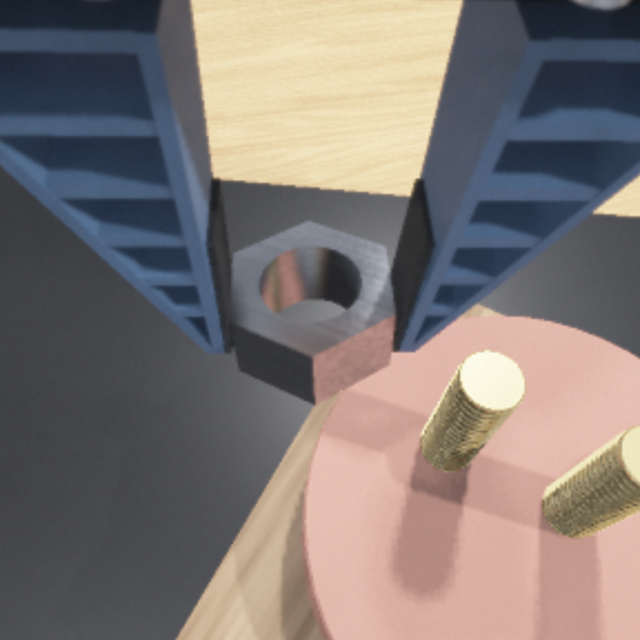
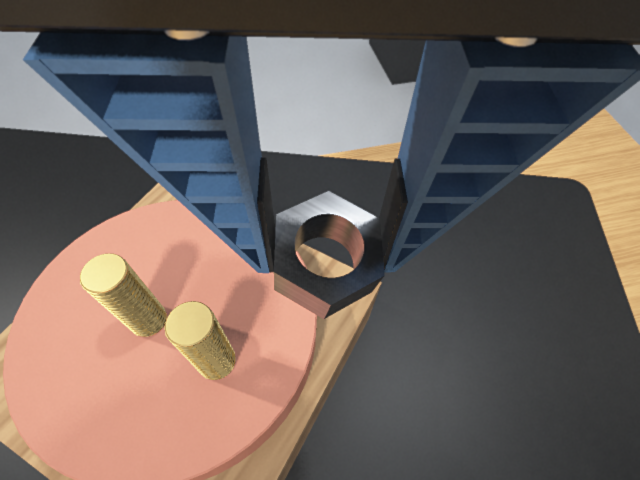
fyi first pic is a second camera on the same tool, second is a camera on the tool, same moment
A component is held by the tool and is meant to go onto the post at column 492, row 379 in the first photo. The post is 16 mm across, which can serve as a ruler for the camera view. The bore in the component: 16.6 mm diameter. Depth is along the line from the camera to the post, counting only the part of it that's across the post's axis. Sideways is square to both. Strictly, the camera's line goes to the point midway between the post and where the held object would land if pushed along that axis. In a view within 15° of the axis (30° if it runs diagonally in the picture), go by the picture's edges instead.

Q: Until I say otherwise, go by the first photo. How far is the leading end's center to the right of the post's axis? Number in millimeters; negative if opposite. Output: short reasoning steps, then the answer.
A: Leading end at (313, 334), post at (492, 379)
Gap along the axis ≈ 28.8 mm
Pushed straight on, it lands at (307, 400)
Its miss has a component of 163.5 px to the left
Scale that way ≈ 4.55 px/mm
Offset = 163.5 / 4.55 = 35.9 mm
=> -35.9
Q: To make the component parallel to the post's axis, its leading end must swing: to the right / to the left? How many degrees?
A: Left, 7 degrees
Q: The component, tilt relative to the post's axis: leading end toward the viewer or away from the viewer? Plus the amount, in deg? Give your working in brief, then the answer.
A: Leading end at (313, 334)
10 mm back along its center line: (311, 297)
If it were straight, that would be at (316, 303)
The difference has a component of 4.9 px away from the viewer
At about 5.22 px/mm, that's 4.9 / 5.22 = 0.9 mm
Its rear end leans asin(0.9 / 10) = 5° that way, so its leading end points toward the viewer
=> Toward, 5 degrees
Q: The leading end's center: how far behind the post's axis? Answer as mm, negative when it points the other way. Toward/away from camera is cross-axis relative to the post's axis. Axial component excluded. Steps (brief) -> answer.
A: The first photo: leading end at (313, 334), post at (492, 379)
The second photo: leading end at (323, 265), post at (189, 322)
Let g be the gap along the axis, d the offset away from the first photo's camera, and s the offset to the right in the first photo
s ≈ -35.9 mm
In the first photo it looks -10.8 mm out along the axis: 0.53 g + 0.82 d + 0.21 s = -10.8
In the second photo it looks -7.9 mm out along the axis: 0.45 g - 0.37 d + 0.81 s = -7.9
Solving: g = 28.6 mm, d = -22.5 mm
=> -22.5
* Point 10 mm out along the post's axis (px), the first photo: (507, 359)
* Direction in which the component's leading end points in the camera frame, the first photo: [0.04, 0.63, 0.77]
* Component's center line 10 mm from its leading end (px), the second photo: (327, 250)
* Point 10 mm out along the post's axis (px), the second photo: (180, 310)
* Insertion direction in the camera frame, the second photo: [-0.04, 0.52, 0.85]
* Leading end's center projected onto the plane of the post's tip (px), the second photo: (320, 307)
